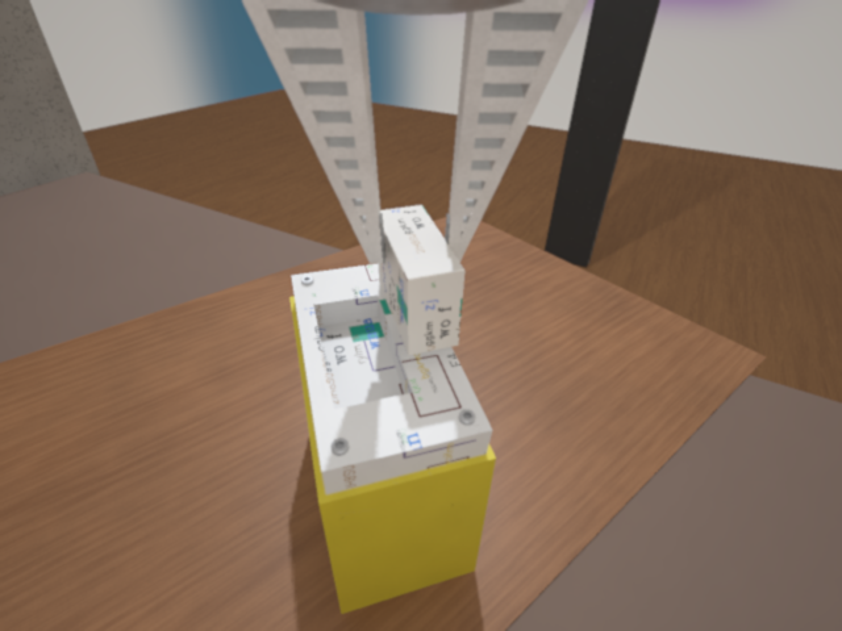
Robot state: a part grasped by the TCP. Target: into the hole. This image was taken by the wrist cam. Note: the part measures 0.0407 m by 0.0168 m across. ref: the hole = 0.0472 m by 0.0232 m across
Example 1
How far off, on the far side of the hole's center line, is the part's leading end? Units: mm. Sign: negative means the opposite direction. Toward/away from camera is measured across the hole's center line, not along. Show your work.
Leading end at (415, 311), hole at (358, 344)
Gap along the axis ≈ 1.2 mm
Pushed straight in, it lands at (415, 314)
Its miss has a component of 30.2 px away from the camera
Scale that way ≈ 2.02 px/mm
Offset = 30.2 / 2.02 = 15.0 mm
Final answer: +15.0
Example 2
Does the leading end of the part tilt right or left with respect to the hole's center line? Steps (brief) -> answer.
Leading end at (415, 311)
20 mm back along its center line: (415, 264)
If it were straight, that would be at (417, 264)
The difference has a component of 2.1 px left
At about 3.1 px/mm, that's 2.1 / 3.1 = 0.7 mm
Its tail end leans asin(0.7 / 20) = 2° that way, so its leading end points right
Final answer: right
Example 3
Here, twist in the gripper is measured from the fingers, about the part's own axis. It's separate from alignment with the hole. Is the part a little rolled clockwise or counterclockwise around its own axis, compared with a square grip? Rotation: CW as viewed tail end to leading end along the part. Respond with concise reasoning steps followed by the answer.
Across its leading end, its midline runs from (392, 315) to (438, 307)
Square in the fingers, that would run from (391, 311) to (439, 311)
So it's rolled about 17° counterclockwise
Final answer: counterclockwise
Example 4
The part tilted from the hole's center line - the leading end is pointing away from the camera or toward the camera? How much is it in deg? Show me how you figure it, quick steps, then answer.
If it were straight, the part would be seen about 49° from end-on
It's seen about 50° from end-on
Its tail end leans 50 - 49 = 1° away from the camera, so its leading end points toward the camera
Final answer: 1 degree toward
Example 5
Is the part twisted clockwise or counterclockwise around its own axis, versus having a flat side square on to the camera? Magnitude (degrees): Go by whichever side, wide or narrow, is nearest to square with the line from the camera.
17 degrees counterclockwise
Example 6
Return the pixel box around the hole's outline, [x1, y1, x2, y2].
[313, 294, 413, 409]
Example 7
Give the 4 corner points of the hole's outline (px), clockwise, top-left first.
(313, 304), (377, 294), (413, 392), (334, 409)
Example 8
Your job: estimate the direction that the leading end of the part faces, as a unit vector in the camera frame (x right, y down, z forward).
[-0.01, 0.76, 0.65]
